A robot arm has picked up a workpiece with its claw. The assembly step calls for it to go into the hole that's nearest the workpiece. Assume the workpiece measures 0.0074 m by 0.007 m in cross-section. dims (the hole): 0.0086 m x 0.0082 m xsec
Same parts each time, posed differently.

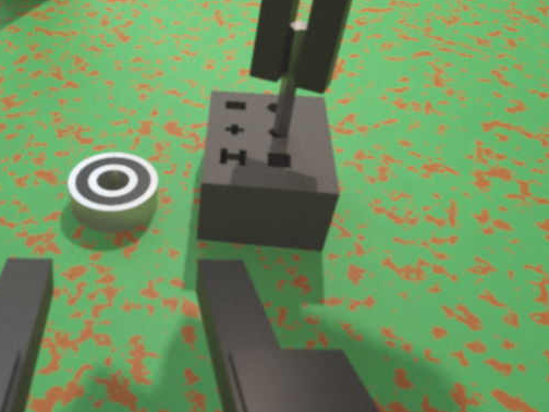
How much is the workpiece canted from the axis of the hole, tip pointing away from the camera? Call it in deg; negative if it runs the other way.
3.8
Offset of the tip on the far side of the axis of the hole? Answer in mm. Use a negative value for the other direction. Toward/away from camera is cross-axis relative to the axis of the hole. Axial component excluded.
-0.8
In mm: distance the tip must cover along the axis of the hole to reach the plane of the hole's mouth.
1.5 mm

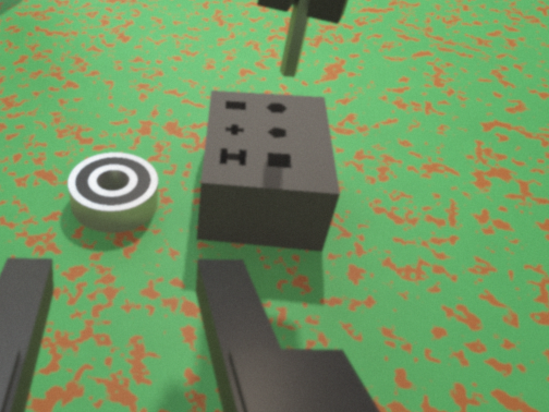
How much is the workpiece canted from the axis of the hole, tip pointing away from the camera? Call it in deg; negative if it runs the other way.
-0.8
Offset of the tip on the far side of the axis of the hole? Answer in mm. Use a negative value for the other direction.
1.6
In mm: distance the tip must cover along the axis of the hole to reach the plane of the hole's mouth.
29.4 mm
